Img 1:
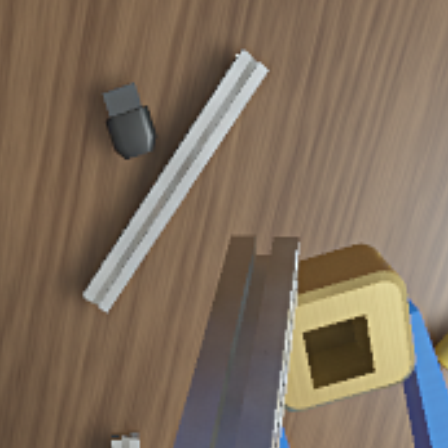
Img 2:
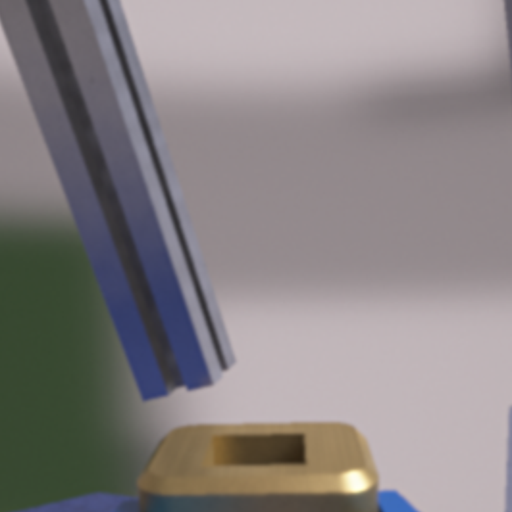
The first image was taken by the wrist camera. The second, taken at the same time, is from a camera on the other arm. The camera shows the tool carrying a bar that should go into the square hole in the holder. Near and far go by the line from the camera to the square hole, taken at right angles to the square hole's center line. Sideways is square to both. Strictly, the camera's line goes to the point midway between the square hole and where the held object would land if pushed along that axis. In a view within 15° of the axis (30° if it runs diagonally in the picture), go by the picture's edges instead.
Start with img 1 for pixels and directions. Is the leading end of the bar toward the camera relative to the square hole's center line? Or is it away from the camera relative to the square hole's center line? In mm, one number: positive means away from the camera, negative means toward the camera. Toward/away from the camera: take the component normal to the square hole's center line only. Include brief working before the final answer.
Img 1: leading end at (264, 268), square hole at (339, 352)
Img 2: leading end at (191, 381), square hole at (256, 448)
Let g be the gap along the axis, d the offset away from img 1's camera, and s the offset to the right in img 1
s ≈ -5.4 mm
In img 1 it looks -25.0 mm out along the axis: 0.45 g + 0.89 d + 0.02 s = -25.0
In img 2 it looks 13.8 mm out along the axis: 0.95 g - 0.31 d + 0.07 s = 13.8
Solving: g = 5.0 mm, d = -30.5 mm
So: -30.5
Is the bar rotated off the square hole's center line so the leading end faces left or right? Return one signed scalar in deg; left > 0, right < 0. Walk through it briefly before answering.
Leading end at (264, 268)
50 mm back along its center line: (243, 380)
If it were straight, that would be at (310, 355)
The difference has a component of 70.9 px left
At about 5.54 px/mm, that's 70.9 / 5.54 = 12.8 mm
Its tail end leans asin(12.8 / 50) = 15° that way, so its leading end points right
So: -15
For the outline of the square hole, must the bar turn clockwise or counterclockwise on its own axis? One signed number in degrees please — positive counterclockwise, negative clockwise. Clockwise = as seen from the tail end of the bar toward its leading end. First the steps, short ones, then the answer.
Across its leading end, its midline runs from (231, 268) to (297, 269)
Matched to the square hole, that would run from (232, 274) to (297, 262)
So it's rolled about 12° clockwise
So: 12
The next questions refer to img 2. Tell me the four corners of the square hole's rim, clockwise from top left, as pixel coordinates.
(212, 434), (304, 433), (306, 464), (200, 466)
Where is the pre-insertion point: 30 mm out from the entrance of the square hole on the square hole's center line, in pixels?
(248, 255)
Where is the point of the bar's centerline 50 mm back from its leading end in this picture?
(97, 111)
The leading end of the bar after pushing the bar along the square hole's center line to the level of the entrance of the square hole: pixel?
(192, 405)
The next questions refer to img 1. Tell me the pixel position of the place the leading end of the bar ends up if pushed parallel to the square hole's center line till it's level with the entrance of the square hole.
(260, 261)
